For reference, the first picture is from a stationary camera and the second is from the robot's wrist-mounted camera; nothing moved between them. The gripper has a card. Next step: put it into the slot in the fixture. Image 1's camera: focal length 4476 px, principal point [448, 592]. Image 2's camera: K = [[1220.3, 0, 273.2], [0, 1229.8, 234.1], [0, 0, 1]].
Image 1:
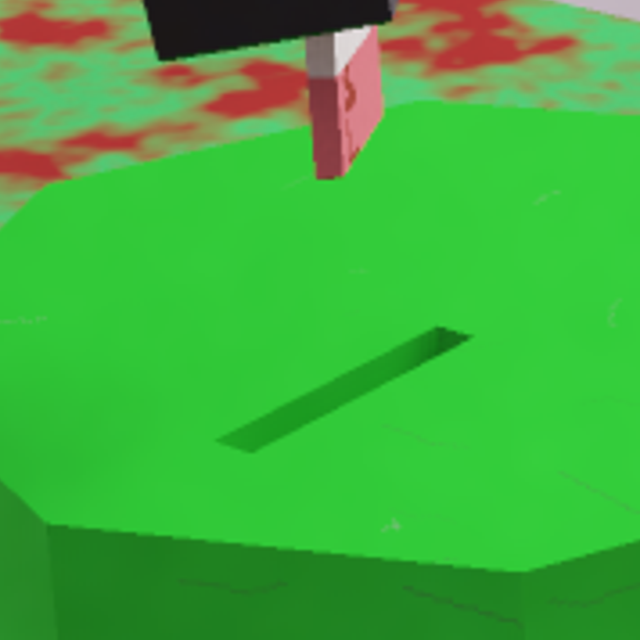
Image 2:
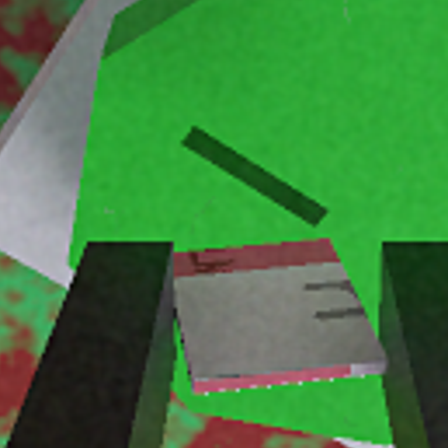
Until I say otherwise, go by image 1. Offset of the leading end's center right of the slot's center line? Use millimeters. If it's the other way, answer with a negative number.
+1.4
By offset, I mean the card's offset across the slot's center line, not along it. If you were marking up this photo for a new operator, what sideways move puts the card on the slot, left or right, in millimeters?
Left, 1.4 mm
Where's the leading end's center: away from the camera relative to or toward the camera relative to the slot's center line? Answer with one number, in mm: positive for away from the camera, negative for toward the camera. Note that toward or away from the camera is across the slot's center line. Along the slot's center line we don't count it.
-1.2
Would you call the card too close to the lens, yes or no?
Yes
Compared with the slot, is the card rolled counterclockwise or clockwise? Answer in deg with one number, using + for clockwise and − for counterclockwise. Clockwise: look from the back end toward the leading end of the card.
-35
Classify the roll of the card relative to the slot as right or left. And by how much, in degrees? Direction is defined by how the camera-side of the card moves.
right, 35°
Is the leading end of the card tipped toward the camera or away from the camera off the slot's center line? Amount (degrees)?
toward, 11°
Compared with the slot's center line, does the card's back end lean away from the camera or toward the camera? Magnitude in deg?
away, 11°
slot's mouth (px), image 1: [346, 388]
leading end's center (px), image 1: [350, 147]
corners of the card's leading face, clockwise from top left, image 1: [356, 118], [383, 117], [344, 178], [315, 180]
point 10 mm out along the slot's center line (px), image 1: [339, 266]
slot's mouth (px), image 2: [256, 177]
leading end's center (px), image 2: [247, 251]
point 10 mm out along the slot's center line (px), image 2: [255, 208]
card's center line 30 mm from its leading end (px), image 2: [288, 367]
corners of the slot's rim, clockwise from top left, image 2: [194, 125], [329, 210], [315, 227], [180, 143]
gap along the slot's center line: 19.9 mm
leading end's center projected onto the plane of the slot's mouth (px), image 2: [249, 186]
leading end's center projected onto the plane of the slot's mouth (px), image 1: [365, 393]
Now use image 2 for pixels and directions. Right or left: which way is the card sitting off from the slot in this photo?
left
